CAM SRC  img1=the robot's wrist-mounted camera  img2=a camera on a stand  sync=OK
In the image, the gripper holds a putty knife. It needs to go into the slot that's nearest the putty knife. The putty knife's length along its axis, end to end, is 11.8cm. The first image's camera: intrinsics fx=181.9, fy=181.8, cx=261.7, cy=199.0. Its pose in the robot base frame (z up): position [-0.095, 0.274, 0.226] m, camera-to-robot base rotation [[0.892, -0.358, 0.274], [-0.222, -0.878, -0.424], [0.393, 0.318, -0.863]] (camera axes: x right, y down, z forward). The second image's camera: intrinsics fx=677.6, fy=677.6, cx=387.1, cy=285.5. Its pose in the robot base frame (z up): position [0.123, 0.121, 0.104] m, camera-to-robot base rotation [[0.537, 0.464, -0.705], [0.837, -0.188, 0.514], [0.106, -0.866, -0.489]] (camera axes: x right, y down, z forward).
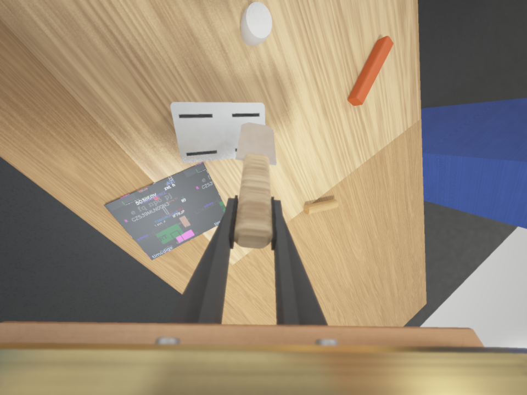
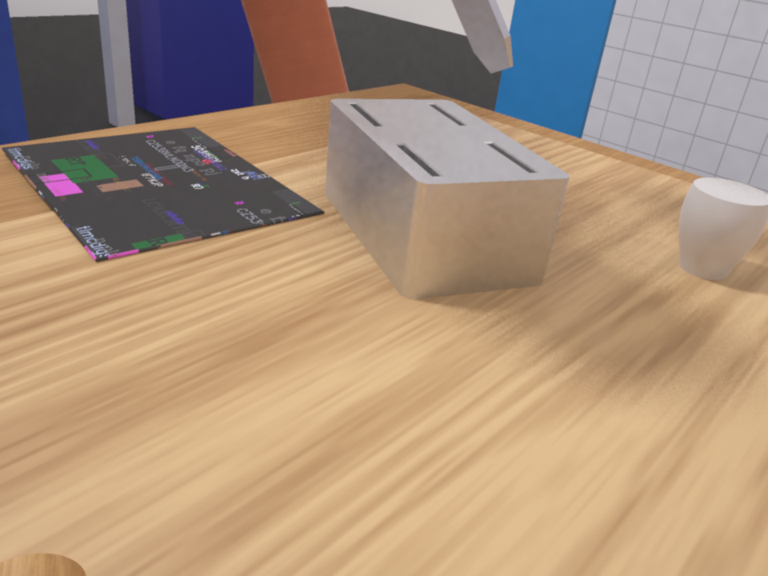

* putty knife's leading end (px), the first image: (257,124)
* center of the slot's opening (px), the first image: (246,115)
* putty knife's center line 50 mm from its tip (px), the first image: (256,155)
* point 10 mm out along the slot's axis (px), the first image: (249,114)
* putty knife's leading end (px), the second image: (501,69)
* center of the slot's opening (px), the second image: (510,156)
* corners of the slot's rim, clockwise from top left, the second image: (485,142), (492,142), (537,172), (529,172)
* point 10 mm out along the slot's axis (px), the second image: (516,126)
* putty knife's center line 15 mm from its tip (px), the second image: (481,21)
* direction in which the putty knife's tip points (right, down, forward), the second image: [0.44, 0.86, 0.26]
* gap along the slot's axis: 27 mm
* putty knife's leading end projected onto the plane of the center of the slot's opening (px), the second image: (485,157)
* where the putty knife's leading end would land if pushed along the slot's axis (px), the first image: (247,125)

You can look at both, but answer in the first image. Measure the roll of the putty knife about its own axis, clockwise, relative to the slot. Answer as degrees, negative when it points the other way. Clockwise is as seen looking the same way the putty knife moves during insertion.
+7

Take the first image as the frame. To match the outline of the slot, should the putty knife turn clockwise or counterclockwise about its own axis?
counterclockwise

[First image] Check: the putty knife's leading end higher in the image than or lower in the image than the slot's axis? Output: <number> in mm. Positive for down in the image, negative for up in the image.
+10

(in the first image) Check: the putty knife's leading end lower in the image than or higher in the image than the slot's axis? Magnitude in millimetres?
lower, 10 mm

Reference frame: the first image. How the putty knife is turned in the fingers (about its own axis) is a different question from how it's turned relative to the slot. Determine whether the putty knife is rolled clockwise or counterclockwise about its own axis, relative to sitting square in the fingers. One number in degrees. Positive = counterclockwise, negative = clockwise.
-7

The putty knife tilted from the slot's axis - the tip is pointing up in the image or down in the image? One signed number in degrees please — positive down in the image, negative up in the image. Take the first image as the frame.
-22

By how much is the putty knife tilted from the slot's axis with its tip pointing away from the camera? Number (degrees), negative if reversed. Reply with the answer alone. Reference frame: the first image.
+27

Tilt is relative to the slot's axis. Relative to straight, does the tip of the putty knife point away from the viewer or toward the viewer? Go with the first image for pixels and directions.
away

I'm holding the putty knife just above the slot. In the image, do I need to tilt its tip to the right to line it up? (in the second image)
No

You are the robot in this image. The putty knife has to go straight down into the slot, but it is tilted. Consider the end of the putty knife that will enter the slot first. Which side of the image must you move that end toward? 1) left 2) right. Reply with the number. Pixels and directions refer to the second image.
1
